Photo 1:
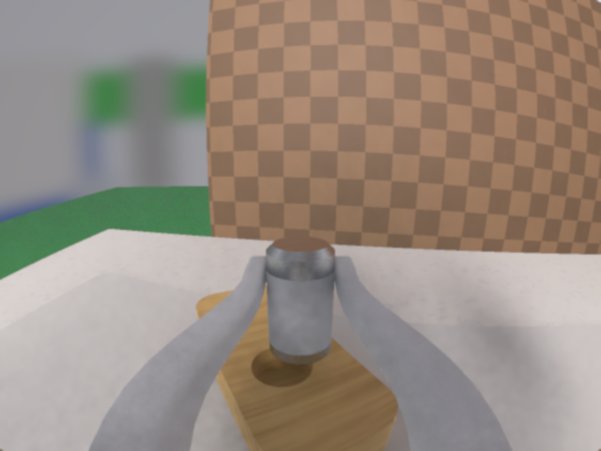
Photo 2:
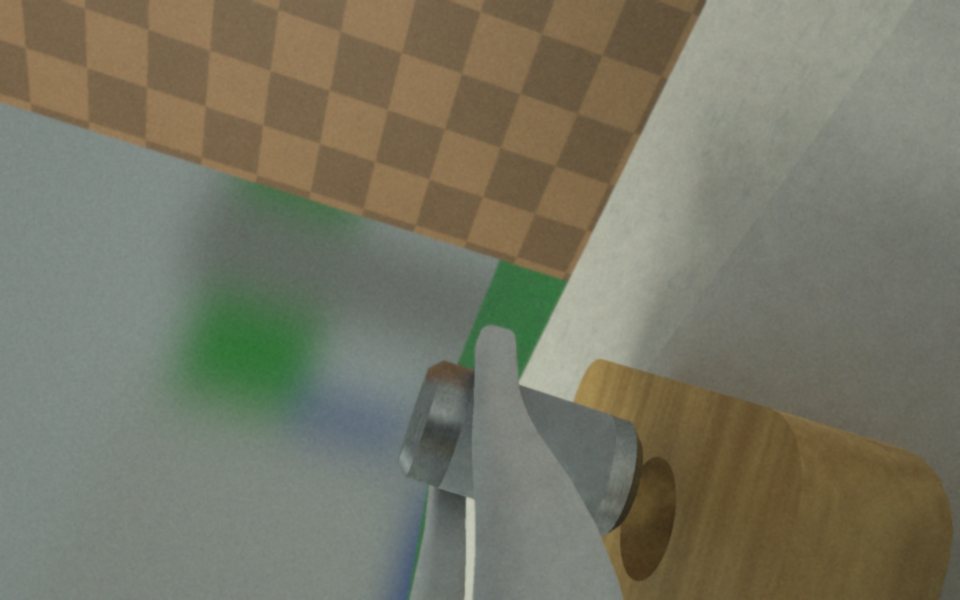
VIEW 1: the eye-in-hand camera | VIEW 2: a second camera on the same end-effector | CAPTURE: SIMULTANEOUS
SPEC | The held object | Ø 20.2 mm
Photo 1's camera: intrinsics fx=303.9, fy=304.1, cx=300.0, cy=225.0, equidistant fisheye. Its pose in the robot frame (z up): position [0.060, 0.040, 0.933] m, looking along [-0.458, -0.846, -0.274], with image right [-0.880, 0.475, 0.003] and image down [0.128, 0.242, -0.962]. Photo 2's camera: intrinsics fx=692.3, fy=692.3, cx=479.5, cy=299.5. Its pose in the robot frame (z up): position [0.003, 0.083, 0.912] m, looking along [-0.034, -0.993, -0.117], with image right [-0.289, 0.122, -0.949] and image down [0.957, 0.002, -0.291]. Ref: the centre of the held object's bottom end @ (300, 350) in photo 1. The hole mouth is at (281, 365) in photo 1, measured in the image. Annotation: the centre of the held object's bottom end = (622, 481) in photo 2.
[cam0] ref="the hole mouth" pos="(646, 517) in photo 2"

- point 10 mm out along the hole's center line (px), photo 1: (281, 343)
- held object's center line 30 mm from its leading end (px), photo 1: (300, 267)
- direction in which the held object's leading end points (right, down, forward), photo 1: [0.00, 0.98, 0.22]
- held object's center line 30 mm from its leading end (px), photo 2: (455, 427)
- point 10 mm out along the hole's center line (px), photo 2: (593, 502)
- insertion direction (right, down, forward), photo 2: [0.95, 0.29, 0.12]
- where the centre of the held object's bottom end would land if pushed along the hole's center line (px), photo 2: (662, 492)
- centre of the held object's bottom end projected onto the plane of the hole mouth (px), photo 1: (300, 366)
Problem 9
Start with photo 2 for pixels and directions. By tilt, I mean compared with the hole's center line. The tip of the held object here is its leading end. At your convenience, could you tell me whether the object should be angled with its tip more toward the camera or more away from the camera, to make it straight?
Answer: Away
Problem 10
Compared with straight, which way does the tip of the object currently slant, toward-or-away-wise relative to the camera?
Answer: Toward the camera
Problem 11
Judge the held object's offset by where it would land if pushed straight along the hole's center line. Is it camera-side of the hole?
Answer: Yes.
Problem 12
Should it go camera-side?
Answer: No.
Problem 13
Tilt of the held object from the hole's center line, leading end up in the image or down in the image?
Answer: down
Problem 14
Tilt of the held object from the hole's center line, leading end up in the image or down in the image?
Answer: down
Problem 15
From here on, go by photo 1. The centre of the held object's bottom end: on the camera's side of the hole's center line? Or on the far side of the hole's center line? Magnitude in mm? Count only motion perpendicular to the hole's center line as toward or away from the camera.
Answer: camera's side, 0.5 mm
